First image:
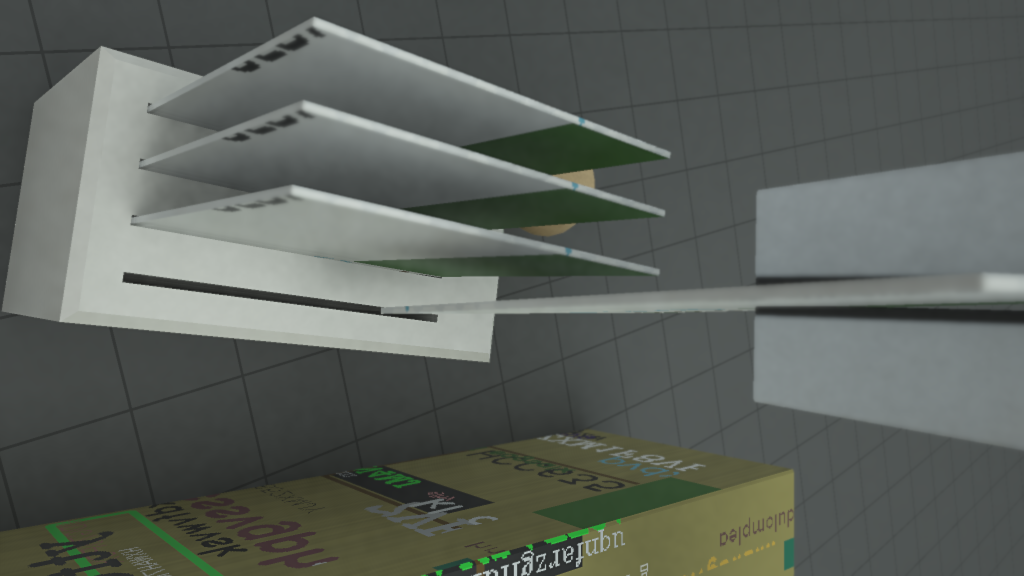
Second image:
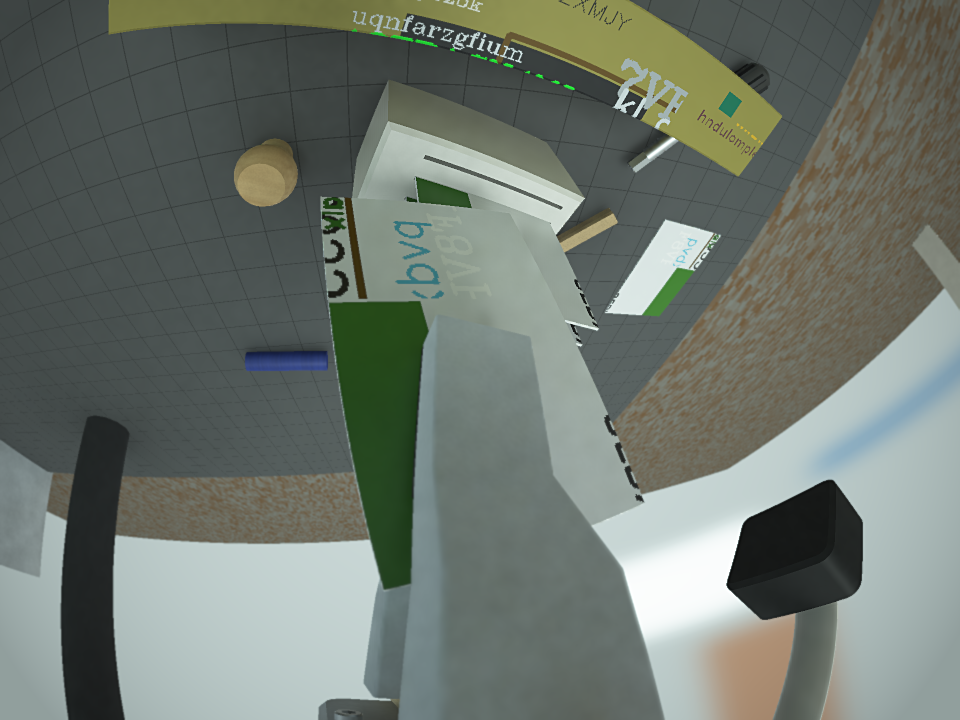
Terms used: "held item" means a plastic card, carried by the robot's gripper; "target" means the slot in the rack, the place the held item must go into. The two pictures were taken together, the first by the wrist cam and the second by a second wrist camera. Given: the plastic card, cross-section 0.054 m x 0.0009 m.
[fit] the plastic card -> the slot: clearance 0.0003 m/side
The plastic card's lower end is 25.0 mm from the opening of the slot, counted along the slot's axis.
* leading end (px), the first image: [535, 310]
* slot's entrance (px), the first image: [301, 300]
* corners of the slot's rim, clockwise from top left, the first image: [129, 272], [434, 314], [433, 322], [128, 283]
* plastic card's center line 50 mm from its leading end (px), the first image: [785, 301]
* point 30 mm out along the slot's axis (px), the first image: [400, 304]
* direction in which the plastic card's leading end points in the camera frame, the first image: [-0.52, 0.04, 0.85]
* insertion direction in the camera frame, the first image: [-0.65, -0.01, 0.76]
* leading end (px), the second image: [422, 203]
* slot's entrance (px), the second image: [499, 182]
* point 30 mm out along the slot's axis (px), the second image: [521, 236]
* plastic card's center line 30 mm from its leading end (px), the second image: [450, 287]
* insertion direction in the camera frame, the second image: [-0.17, -0.82, 0.54]
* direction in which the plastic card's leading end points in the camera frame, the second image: [-0.29, -0.85, 0.44]
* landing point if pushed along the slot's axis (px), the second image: [416, 161]
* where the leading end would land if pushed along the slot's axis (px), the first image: [446, 306]

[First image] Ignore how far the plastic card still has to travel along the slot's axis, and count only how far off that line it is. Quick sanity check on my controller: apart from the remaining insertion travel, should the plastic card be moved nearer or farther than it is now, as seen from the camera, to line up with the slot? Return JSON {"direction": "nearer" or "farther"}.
{"direction": "nearer"}

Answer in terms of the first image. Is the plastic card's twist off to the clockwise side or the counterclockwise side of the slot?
counterclockwise

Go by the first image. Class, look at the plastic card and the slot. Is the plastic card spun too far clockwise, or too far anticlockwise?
anticlockwise

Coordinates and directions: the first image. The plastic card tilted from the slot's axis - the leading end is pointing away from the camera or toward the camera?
away

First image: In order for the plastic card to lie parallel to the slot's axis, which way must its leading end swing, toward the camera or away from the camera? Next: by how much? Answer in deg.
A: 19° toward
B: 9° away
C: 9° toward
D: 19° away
C
